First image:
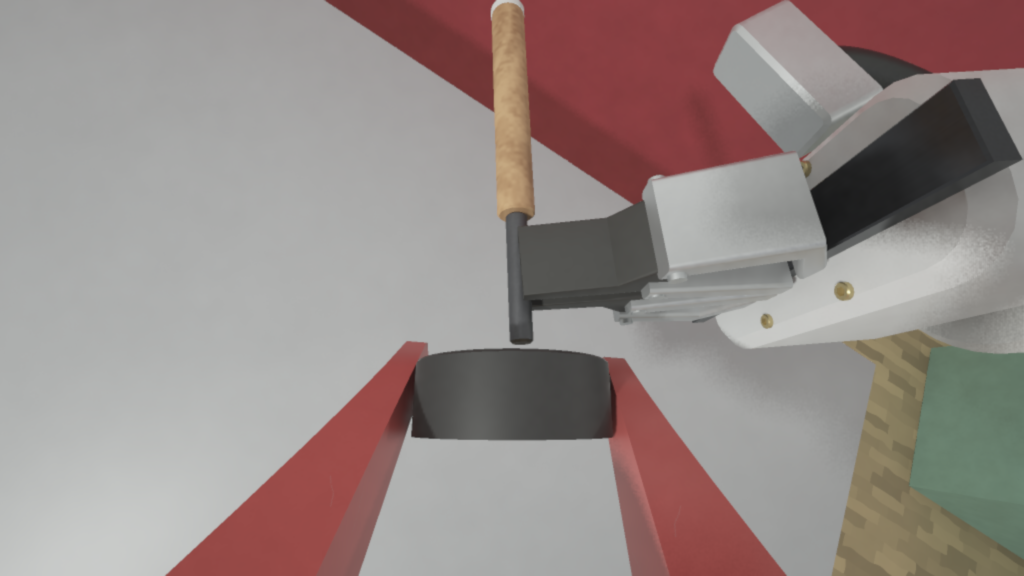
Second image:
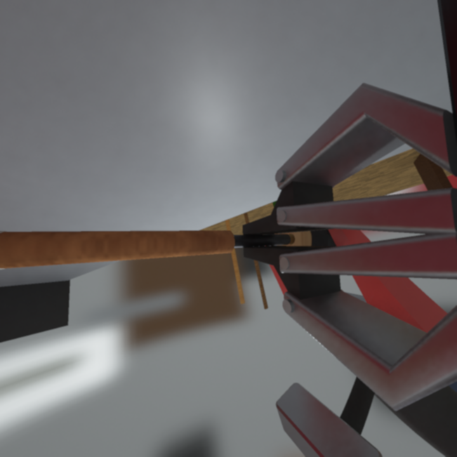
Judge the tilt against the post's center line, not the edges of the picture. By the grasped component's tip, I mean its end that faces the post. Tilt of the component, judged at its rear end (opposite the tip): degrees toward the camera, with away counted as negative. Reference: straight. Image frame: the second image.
-2°

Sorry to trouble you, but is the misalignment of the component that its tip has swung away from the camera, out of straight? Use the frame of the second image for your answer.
No

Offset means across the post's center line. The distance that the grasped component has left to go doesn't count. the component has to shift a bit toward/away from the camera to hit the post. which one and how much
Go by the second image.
toward, 2.9 mm

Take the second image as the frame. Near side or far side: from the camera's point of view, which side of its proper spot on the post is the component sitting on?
Far side
